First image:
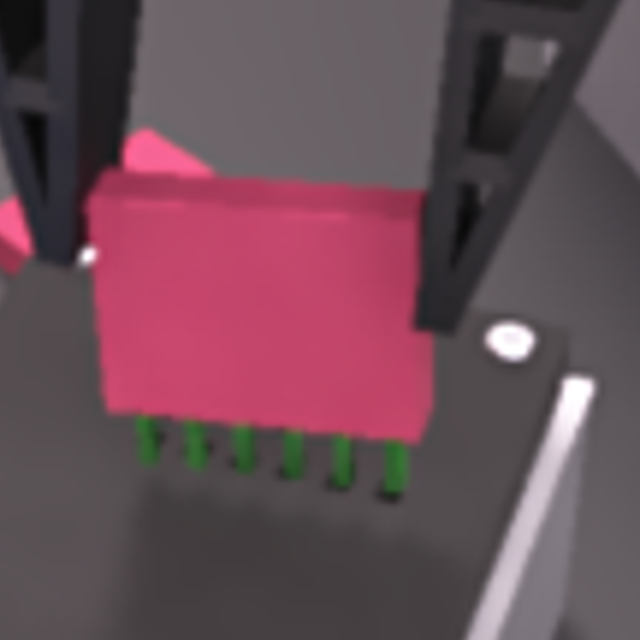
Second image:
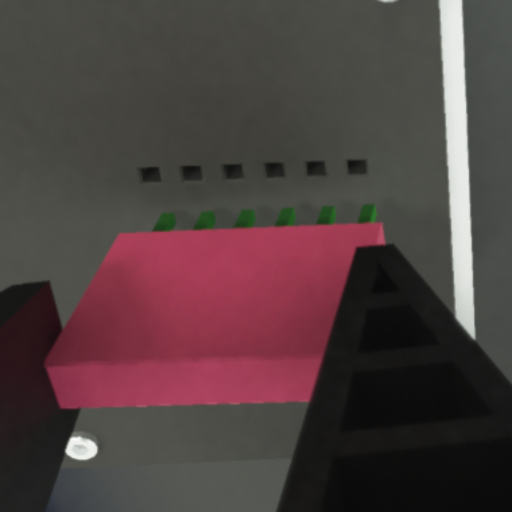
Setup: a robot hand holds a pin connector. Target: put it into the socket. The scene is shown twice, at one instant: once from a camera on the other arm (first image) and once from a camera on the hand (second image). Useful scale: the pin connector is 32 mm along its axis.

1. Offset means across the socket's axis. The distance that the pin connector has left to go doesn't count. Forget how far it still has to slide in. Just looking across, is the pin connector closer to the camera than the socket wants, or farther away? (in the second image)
farther away

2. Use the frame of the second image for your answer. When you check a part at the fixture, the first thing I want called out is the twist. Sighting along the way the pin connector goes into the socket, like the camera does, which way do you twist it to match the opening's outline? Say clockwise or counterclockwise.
clockwise

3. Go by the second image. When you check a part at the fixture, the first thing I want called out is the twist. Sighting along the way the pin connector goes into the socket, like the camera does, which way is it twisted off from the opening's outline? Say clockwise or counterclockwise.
counterclockwise

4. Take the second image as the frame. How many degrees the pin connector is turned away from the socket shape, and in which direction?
4° counterclockwise

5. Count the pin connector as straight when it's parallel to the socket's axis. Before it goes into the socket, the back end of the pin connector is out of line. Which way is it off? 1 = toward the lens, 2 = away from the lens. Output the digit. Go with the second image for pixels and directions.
1

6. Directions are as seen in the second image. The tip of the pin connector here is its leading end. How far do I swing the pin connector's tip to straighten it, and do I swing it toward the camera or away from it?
4°, toward the camera

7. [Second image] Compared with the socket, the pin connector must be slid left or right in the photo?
Left

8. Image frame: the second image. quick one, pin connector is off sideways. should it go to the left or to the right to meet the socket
to the left

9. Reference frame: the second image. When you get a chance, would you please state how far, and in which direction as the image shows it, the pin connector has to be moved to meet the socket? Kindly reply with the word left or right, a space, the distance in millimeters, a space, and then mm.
left 2.7 mm

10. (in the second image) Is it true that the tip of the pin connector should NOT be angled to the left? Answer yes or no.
no

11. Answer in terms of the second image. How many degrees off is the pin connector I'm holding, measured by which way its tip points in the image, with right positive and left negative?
7°
